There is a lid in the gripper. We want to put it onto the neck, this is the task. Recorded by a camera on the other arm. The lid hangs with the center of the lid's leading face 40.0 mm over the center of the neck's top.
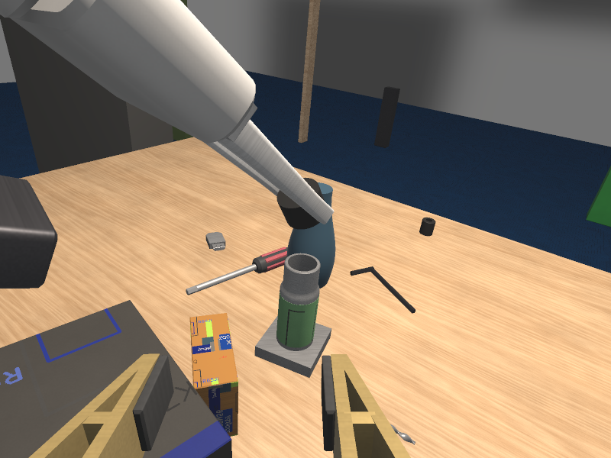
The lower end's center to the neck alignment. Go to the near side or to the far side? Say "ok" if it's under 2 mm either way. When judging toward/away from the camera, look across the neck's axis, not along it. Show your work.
Lower end at (306, 214), neck at (302, 262)
Gap along the axis ≈ 40.0 mm
Pushed straight on, it lands at (302, 258)
Its miss has a component of 3.9 px to the far side
Scale that way ≈ 0.71 px/mm
Offset = 3.9 / 0.71 = 5.5 mm
=> Near side

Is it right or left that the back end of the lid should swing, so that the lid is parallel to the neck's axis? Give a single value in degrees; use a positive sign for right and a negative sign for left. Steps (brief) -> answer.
Lower end at (306, 214)
10 mm back along its center line: (302, 204)
If it were straight, that would be at (307, 201)
The difference has a component of 4.9 px left
At about 1.37 px/mm, that's 4.9 / 1.37 = 3.6 mm
Its back end leans asin(3.6 / 10) = 21° that way, so its lower end points right
=> 21

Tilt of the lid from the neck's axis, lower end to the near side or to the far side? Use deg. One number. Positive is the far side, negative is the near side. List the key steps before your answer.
Lower end at (306, 214)
10 mm back along its center line: (302, 204)
If it were straight, that would be at (307, 201)
The difference has a component of 1.7 px to the near side
At about 0.59 px/mm, that's 1.7 / 0.59 = 2.9 mm
Its back end leans asin(2.9 / 10) = 17° that way, so its lower end points to the far side
=> 17
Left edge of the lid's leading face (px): (286, 217)
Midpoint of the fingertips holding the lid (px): (306, 205)
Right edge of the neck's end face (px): (319, 264)
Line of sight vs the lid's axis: 49°
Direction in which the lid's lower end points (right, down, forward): [0.29, 0.67, 0.68]
